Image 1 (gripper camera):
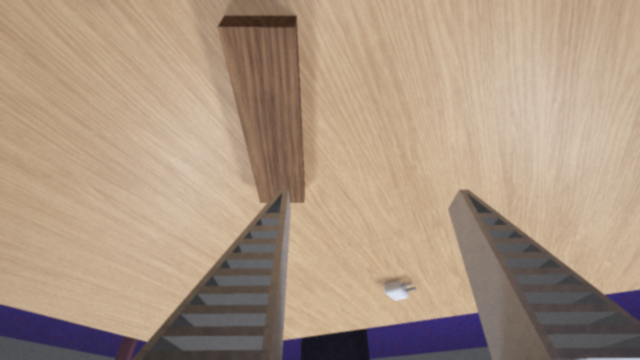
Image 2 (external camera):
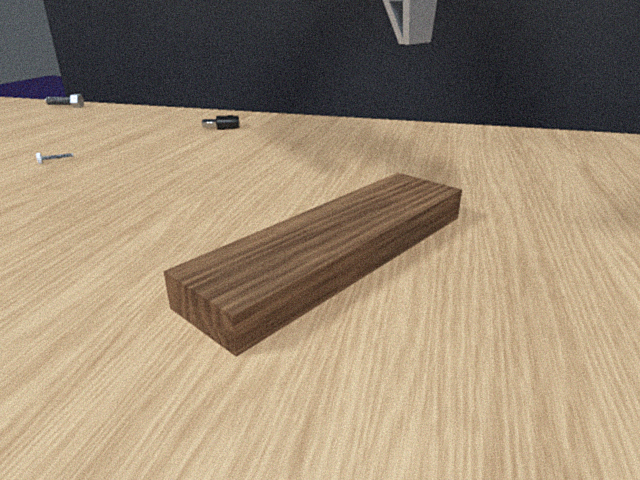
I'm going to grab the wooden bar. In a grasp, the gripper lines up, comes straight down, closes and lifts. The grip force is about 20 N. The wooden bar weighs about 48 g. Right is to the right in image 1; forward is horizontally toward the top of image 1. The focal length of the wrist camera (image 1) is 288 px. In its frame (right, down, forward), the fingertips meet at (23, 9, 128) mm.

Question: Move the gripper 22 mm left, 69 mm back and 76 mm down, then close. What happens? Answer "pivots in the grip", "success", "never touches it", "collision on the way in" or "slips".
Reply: collision on the way in
